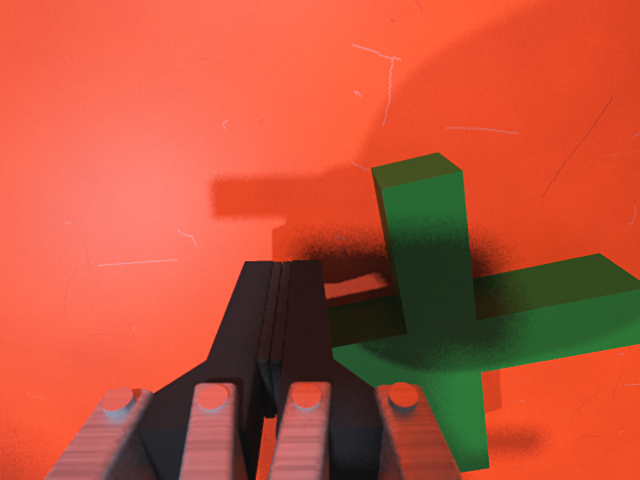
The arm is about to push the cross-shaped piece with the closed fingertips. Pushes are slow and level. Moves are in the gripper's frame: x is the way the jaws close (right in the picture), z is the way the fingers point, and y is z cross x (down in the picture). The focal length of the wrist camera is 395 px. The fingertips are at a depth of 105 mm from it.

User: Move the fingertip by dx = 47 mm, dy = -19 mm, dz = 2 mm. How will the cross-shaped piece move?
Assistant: It slides, and turns clockwise by about 30° (seen from above).
